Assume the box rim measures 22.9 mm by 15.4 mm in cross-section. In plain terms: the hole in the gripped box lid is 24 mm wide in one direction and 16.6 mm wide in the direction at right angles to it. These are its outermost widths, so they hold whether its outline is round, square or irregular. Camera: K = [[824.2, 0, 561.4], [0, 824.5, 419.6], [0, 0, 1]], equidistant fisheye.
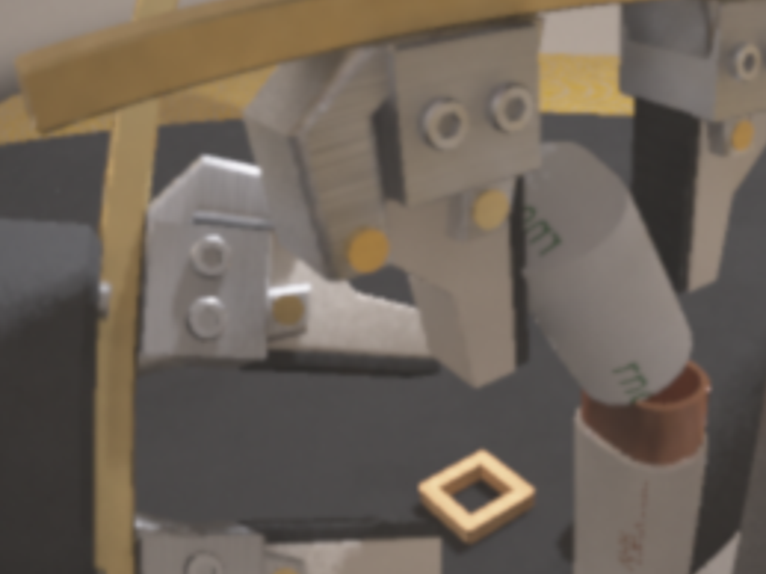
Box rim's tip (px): [644, 370]
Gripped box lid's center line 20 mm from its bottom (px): [572, 253]
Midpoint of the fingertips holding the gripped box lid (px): [583, 311]
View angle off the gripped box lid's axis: 42 deg
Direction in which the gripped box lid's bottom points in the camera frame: [0.37, 0.51, 0.77]
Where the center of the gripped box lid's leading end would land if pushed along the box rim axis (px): [617, 381]
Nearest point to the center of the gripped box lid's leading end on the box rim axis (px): [647, 327]
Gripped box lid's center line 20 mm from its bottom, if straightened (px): [624, 220]

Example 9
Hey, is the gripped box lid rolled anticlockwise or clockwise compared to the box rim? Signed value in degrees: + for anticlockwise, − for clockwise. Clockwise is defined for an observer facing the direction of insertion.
-16

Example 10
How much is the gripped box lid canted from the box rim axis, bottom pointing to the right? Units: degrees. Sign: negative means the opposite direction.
20

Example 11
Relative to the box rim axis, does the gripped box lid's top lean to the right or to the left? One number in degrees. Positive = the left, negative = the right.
20

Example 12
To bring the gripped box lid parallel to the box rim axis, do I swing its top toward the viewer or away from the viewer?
Away

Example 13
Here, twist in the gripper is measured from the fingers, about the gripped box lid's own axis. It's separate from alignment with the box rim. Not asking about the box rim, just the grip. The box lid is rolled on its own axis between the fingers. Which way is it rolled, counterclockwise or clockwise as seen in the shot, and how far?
Clockwise, 16°

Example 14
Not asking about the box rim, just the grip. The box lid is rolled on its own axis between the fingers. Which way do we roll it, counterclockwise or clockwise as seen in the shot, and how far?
Counterclockwise, 16°

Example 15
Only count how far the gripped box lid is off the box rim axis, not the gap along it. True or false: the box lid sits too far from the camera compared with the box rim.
False

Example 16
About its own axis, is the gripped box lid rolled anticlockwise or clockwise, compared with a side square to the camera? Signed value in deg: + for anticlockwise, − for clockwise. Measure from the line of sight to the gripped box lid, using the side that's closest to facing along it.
8

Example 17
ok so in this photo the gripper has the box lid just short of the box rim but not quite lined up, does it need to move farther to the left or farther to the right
farther to the right
